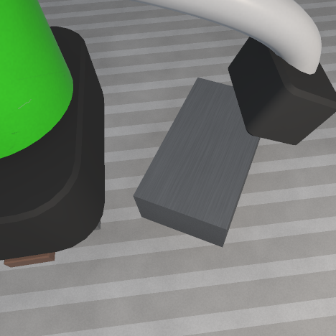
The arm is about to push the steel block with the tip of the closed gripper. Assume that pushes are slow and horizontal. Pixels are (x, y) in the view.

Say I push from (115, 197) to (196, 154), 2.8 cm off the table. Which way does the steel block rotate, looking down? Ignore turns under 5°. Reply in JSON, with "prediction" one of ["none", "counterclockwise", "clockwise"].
{"prediction": "counterclockwise"}
